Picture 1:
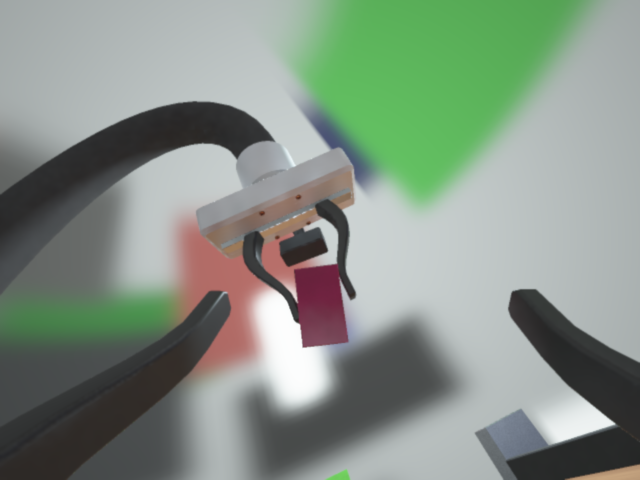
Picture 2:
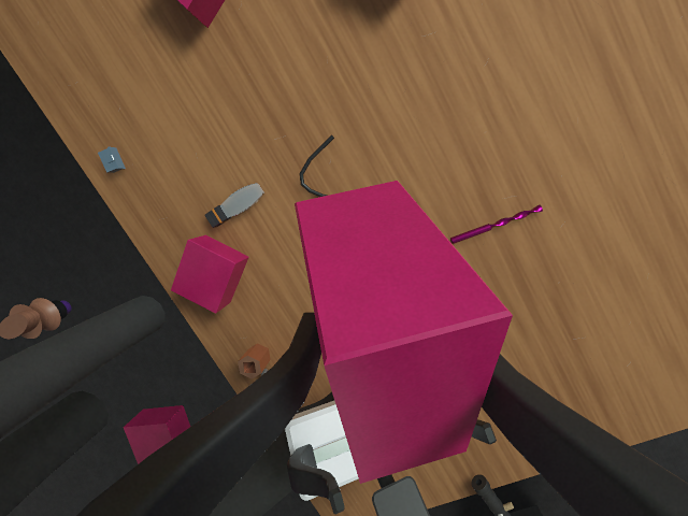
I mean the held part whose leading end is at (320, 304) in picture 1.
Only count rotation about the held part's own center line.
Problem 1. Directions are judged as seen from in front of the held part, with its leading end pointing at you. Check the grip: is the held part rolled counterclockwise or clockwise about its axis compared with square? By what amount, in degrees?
Clockwise, 17°
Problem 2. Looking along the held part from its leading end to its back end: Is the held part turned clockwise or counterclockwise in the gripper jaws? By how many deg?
Clockwise, 17°
